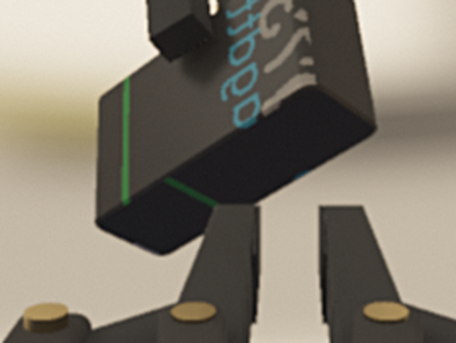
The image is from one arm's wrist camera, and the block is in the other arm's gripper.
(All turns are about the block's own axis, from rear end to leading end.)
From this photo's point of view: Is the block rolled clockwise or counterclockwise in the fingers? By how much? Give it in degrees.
9.8° counterclockwise
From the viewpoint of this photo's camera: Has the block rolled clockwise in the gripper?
No
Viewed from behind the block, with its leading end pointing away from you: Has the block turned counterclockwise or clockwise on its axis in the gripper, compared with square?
Clockwise
